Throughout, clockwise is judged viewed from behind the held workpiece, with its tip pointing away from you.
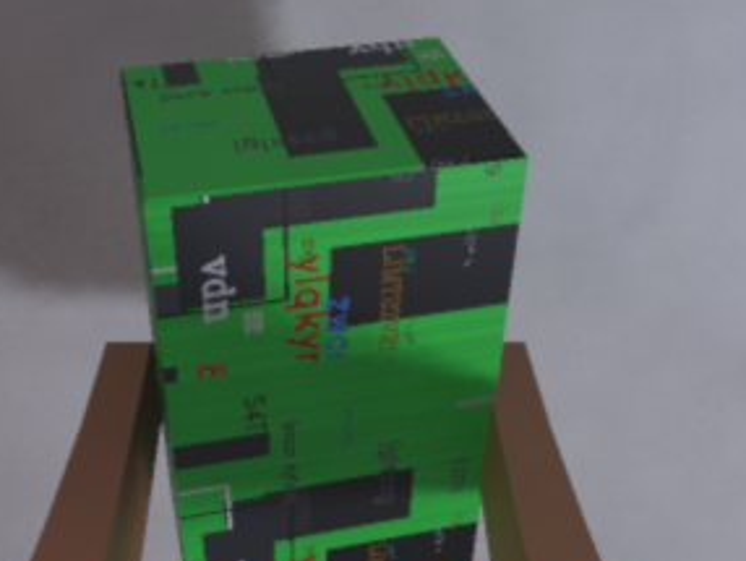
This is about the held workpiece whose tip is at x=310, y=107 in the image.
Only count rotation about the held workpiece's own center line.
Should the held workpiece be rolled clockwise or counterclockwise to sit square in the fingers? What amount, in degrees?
counterclockwise, 12.9°
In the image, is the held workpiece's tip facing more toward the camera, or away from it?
toward
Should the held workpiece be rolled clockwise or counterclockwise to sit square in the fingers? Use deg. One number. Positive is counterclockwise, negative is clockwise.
12.9
